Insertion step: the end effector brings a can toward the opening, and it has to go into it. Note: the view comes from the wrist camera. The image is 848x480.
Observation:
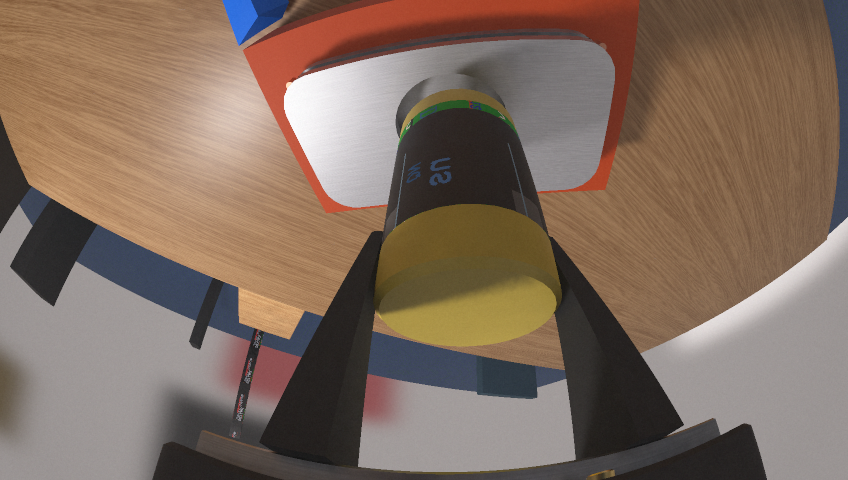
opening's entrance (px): (452, 125)
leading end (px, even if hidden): (458, 139)
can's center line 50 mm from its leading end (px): (463, 213)
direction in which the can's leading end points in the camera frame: [0.05, -0.79, 0.62]
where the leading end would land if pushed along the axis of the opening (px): (457, 122)
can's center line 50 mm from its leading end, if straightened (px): (463, 213)
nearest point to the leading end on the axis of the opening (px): (452, 141)
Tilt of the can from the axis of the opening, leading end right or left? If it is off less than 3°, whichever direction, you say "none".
none
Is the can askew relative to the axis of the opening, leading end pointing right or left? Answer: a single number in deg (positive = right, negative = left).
0
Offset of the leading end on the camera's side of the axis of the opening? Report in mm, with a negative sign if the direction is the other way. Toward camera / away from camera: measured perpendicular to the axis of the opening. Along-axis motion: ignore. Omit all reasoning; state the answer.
1.5
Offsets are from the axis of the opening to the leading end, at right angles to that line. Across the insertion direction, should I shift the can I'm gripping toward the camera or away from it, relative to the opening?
I should shift it away from the camera.
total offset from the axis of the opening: 3.2 mm
